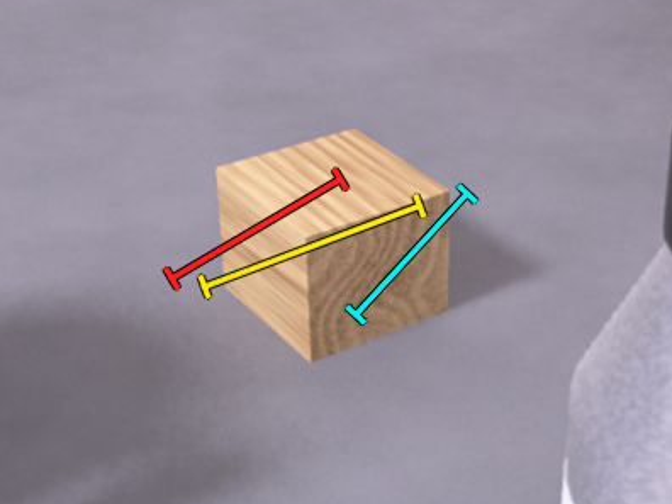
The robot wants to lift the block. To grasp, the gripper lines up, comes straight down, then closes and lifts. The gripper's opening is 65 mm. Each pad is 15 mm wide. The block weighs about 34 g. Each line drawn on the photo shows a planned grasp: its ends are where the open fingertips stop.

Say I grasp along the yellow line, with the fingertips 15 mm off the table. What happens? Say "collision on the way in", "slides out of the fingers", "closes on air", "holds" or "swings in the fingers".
holds
